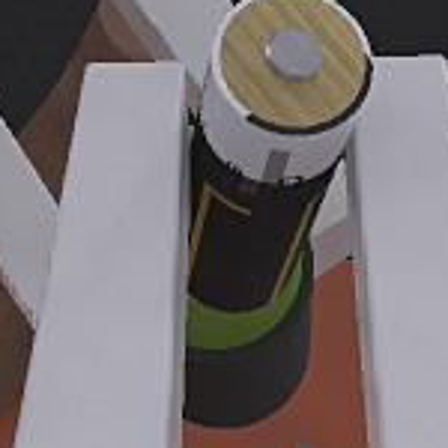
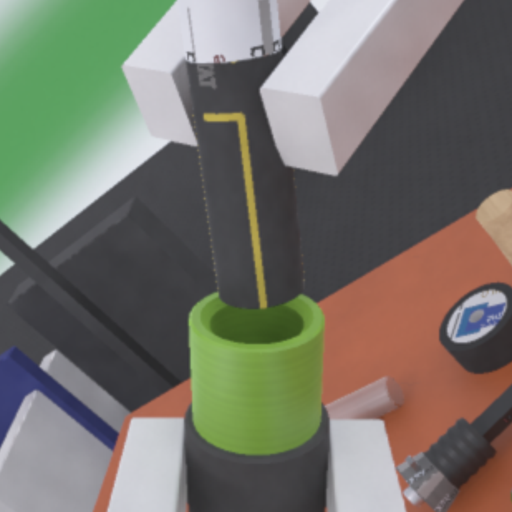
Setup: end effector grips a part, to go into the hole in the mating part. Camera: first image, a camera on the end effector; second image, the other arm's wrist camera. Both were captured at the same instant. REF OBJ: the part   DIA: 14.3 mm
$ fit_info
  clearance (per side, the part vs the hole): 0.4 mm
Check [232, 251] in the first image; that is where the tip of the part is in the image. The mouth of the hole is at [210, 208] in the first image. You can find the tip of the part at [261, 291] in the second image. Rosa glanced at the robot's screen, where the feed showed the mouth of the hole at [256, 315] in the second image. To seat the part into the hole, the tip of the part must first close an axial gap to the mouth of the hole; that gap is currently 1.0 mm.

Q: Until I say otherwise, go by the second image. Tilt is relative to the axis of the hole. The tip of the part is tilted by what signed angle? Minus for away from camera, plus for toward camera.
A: +4°
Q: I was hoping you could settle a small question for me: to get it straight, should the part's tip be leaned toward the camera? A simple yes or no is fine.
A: No
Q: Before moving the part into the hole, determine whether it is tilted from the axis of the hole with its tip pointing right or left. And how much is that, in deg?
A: Right, 6 deg
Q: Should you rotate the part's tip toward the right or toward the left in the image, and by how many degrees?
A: Toward the left, 6°
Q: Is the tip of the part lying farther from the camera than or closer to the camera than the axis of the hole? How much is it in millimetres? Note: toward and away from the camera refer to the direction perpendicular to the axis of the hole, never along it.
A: Farther, 6.0 mm
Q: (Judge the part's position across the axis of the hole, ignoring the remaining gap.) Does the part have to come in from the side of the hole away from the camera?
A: Yes
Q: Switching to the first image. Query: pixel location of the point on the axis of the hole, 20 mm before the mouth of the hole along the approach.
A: [202, 140]
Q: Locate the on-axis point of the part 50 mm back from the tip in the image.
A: [292, 57]
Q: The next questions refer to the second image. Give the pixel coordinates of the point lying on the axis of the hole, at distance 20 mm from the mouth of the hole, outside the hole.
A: [256, 197]
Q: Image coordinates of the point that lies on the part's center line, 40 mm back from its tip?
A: [232, 43]
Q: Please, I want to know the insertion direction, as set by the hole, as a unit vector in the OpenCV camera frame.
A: [0.01, 0.89, 0.45]
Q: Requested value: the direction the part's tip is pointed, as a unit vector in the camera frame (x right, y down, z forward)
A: [0.12, 0.92, 0.38]
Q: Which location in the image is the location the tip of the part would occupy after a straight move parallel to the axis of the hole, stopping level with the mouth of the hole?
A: [261, 297]
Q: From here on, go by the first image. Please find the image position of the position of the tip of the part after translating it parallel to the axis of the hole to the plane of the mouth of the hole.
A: [233, 254]
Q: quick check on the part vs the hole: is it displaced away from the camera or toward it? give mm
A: toward the camera, 5.7 mm
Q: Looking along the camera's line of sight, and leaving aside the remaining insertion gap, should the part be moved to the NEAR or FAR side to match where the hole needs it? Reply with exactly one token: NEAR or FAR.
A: FAR
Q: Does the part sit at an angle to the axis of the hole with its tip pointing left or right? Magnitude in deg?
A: Left, 8 deg
